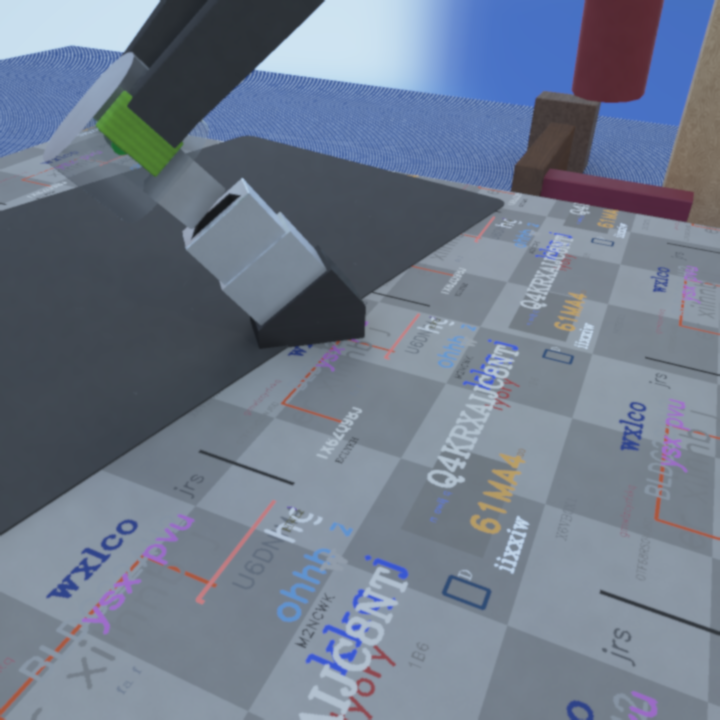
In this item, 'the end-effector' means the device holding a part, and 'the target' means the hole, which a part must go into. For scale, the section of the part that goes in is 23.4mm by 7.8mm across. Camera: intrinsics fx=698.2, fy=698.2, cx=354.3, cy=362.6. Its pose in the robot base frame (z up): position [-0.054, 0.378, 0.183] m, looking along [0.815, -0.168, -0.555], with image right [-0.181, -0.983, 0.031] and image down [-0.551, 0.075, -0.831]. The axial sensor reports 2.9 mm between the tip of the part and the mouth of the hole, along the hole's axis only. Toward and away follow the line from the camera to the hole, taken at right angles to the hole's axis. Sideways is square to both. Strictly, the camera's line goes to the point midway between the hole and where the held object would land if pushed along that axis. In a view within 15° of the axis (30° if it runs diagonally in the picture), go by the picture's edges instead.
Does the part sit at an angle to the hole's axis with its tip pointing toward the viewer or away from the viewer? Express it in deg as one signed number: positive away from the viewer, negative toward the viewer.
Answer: +2.8
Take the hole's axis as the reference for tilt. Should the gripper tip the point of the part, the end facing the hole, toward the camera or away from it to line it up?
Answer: Toward the camera
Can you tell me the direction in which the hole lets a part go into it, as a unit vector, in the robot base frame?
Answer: [0.06, -0.62, -0.78]
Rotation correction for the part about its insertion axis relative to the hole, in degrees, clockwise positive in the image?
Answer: +10.0
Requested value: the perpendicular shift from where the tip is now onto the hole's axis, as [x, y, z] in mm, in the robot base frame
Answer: [-2.9, -1.3, 0.8]
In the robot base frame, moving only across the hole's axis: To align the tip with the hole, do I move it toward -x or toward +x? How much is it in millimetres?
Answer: 2.9 mm -x
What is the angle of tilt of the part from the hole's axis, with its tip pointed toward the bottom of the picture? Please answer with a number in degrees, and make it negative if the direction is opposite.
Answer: -4.4
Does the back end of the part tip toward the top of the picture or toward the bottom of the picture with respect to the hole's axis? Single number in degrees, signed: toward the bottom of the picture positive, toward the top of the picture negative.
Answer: +4.4
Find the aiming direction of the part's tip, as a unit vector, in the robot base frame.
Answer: [0.13, -0.67, -0.73]
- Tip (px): (206, 207)
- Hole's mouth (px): (214, 212)
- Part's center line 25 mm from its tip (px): (162, 170)
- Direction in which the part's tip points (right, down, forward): [0.61, 0.49, 0.62]
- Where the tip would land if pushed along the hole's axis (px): (211, 212)
